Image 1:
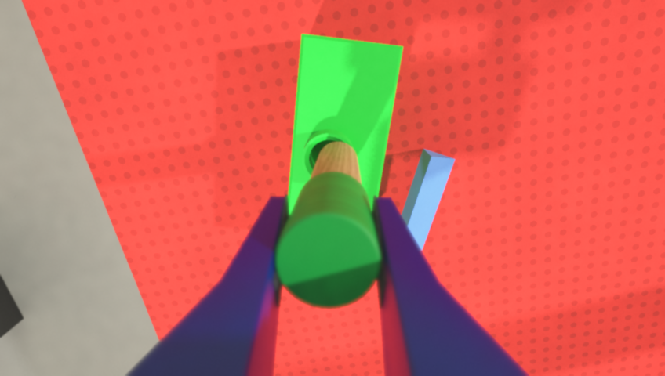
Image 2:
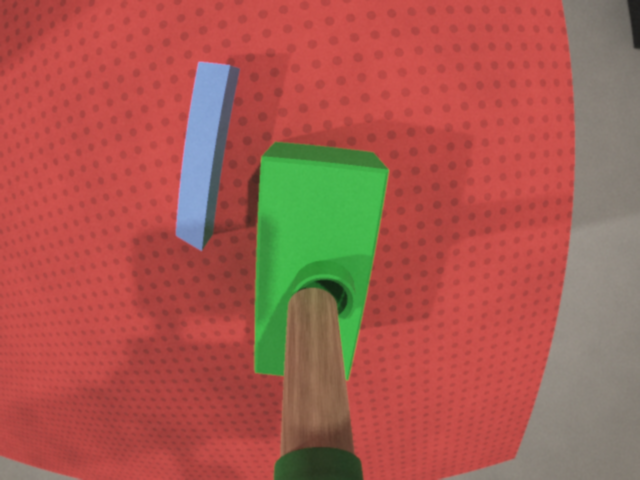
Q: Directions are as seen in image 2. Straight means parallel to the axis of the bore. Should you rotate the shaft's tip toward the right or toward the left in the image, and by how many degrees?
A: Toward the right, 2°
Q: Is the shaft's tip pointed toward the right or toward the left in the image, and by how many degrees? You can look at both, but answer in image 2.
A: Toward the left, 2°
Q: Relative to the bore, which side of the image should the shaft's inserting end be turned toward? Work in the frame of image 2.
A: Right
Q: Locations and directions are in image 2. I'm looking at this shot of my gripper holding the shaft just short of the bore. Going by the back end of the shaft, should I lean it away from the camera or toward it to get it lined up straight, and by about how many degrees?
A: Toward the camera, 3°
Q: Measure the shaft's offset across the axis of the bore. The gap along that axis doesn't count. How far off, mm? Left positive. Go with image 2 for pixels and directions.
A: 4.3 mm
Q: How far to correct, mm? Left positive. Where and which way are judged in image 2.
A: -4.3 mm
